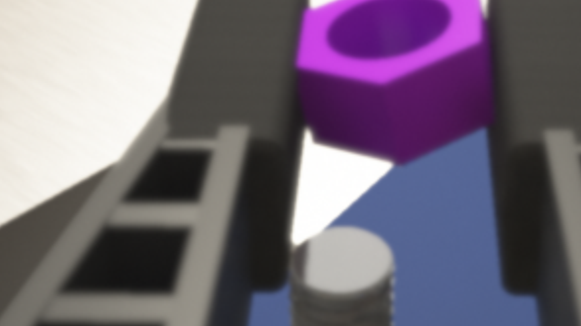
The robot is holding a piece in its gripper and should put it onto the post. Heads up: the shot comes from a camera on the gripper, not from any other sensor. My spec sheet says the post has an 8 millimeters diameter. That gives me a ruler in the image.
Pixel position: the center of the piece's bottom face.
(405, 106)

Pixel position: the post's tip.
(341, 258)

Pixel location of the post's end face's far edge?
(342, 225)

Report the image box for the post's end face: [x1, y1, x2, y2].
[289, 225, 392, 294]

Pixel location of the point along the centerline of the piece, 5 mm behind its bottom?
(393, 47)

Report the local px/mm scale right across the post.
13.5

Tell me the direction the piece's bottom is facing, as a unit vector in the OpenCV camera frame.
[0.17, 0.91, 0.39]

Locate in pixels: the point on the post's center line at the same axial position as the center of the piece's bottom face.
(340, 119)

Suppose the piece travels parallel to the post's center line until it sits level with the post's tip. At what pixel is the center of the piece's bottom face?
(403, 243)

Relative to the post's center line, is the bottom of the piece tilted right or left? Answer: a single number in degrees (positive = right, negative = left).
11

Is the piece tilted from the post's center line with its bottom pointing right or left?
Right

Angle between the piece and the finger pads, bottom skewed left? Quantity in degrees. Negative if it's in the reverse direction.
-11

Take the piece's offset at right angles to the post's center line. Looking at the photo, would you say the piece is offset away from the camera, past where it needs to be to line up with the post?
Yes

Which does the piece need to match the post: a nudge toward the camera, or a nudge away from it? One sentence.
It needs a nudge toward the camera.

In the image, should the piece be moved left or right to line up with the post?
Left

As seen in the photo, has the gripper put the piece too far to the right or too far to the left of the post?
It has put it too far to the right.
